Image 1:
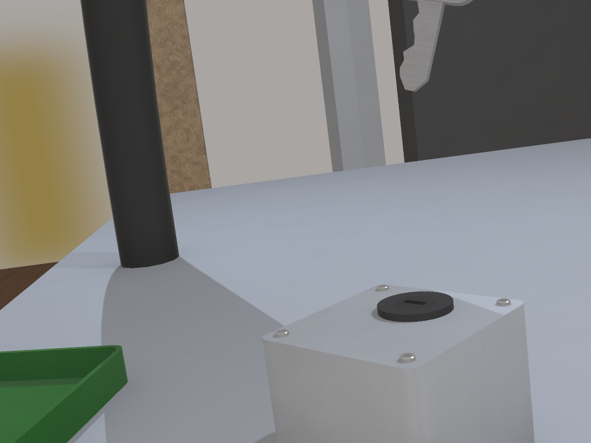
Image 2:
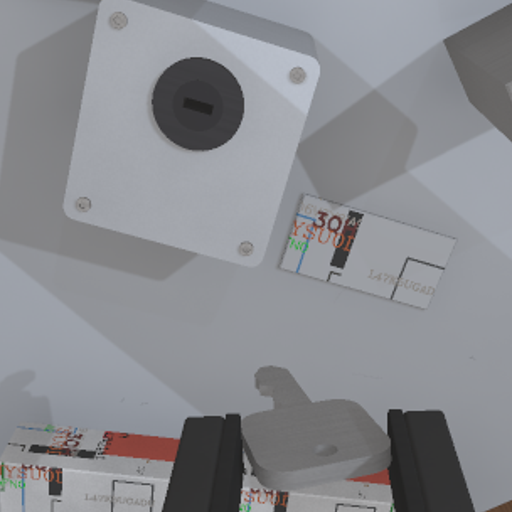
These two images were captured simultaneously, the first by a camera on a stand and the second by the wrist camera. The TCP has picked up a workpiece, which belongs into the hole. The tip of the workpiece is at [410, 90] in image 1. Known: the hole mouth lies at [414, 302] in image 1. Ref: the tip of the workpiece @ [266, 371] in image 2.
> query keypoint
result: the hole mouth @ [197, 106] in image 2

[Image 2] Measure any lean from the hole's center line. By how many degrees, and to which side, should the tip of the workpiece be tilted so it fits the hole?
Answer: 13° to the right

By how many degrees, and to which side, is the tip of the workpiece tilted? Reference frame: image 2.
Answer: 13° to the left

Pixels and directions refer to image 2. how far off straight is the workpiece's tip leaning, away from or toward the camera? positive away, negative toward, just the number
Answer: +13°

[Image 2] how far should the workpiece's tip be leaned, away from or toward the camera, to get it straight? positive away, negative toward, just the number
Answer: -13°

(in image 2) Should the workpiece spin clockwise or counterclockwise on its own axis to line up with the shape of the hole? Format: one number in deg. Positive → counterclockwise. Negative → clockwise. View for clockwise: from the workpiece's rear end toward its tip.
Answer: -19

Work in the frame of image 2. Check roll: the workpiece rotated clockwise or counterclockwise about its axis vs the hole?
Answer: counterclockwise

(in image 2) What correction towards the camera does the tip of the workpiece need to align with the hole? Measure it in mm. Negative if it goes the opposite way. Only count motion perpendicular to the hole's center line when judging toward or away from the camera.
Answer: 34.6

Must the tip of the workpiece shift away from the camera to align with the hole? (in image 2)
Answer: no

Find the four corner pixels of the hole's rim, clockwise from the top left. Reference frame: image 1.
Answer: [402, 302], [407, 299], [427, 302], [422, 305]

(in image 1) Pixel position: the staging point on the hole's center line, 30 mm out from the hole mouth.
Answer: [405, 210]

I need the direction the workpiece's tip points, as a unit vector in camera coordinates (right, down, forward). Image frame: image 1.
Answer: [-0.19, 0.97, 0.15]

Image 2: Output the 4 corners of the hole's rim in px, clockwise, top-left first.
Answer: [184, 96], [213, 105], [211, 115], [182, 106]

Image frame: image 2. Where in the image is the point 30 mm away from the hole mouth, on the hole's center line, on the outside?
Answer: [183, 134]

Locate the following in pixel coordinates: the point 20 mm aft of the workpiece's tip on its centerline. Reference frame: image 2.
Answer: [292, 410]

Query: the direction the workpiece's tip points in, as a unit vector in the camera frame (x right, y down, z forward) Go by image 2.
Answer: [-0.28, -0.25, 0.93]

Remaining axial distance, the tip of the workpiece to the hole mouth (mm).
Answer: 67.2 mm

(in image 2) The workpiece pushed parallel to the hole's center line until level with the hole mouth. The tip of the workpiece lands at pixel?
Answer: [272, 247]

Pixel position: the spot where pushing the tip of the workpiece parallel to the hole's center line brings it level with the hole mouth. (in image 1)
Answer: [436, 351]

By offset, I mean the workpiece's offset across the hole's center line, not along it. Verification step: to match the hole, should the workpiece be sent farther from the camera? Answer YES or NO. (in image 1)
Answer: YES

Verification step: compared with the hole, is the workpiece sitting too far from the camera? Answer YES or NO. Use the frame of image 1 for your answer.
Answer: NO

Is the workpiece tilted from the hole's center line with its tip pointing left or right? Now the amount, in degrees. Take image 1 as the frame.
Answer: 18 deg left

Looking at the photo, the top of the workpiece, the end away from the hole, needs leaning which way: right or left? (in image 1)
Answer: left
